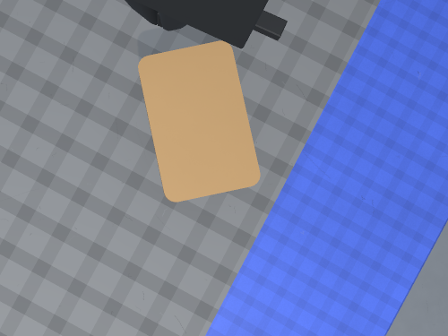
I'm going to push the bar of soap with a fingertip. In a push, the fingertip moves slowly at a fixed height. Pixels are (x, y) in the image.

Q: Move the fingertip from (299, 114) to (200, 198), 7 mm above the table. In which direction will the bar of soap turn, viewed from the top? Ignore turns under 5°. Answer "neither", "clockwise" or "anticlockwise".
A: clockwise
